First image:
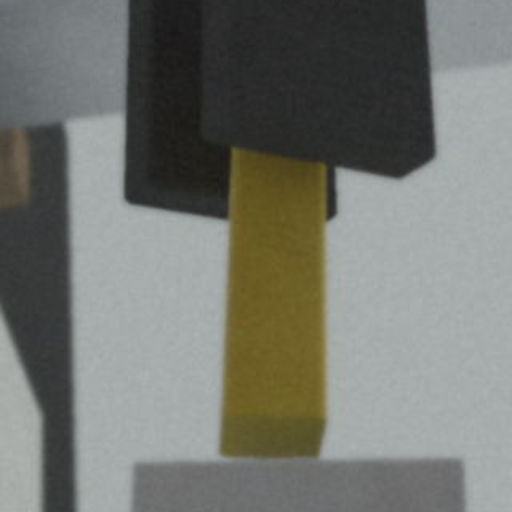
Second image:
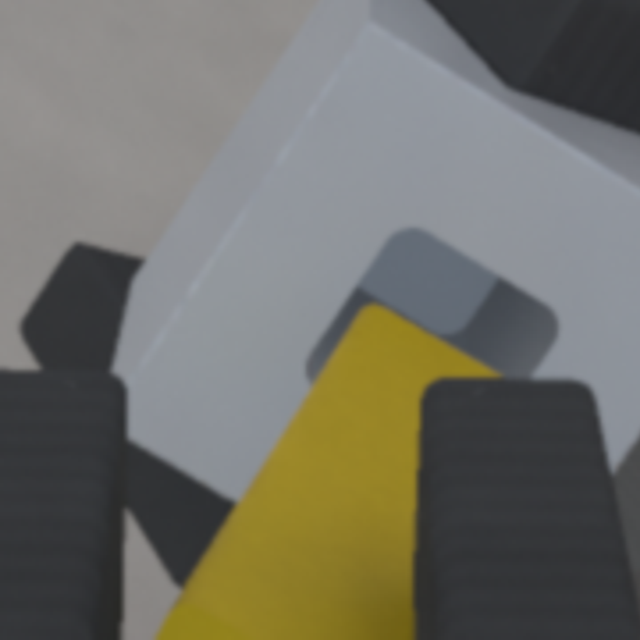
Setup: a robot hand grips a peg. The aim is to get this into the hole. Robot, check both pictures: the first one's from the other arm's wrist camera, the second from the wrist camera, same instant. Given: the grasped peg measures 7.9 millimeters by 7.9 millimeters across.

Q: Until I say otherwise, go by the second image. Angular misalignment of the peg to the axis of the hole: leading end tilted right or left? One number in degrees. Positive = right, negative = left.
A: 10

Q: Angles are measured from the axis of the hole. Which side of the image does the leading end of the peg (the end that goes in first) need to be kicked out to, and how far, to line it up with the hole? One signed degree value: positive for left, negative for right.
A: 10°

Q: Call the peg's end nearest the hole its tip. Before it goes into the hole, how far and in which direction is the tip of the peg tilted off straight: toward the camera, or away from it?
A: 7° away from the camera

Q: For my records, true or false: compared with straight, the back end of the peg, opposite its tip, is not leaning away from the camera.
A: True

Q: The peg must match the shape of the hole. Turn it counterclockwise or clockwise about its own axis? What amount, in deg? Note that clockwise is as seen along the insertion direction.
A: Clockwise, 5°

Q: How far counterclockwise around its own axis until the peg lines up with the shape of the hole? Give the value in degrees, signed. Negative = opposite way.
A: -5

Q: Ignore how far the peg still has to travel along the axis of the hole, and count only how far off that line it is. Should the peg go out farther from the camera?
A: No

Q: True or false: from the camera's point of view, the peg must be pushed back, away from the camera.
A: False

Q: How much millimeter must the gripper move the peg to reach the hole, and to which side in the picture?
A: 1.4 mm to the right

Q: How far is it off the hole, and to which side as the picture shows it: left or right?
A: 1.4 mm to the left

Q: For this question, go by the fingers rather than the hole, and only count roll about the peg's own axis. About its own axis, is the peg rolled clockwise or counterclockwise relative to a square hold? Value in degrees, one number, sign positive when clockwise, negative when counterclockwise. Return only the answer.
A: 26

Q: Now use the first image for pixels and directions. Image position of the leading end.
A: (271, 438)

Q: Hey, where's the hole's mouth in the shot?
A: (299, 486)

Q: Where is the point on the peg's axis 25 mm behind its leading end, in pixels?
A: (276, 173)

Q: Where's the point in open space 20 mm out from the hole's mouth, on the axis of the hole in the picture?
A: (300, 238)

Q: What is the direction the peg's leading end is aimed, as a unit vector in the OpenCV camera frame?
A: [0.03, 0.81, -0.59]

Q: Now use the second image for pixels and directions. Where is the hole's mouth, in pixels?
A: (432, 348)

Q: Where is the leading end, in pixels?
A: (403, 420)

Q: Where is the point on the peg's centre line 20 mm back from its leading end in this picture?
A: (314, 593)

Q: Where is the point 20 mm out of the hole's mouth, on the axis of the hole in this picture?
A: (441, 563)

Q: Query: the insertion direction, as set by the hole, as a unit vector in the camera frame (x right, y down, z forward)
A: [-0.03, -0.16, 0.99]

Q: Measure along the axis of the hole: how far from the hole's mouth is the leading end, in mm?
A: 3.7 mm

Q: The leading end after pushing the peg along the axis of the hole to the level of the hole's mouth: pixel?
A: (403, 384)

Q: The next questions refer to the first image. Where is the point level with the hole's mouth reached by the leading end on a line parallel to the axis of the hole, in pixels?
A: (271, 487)

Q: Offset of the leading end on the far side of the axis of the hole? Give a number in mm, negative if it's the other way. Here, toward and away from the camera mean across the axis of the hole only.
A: 0.2
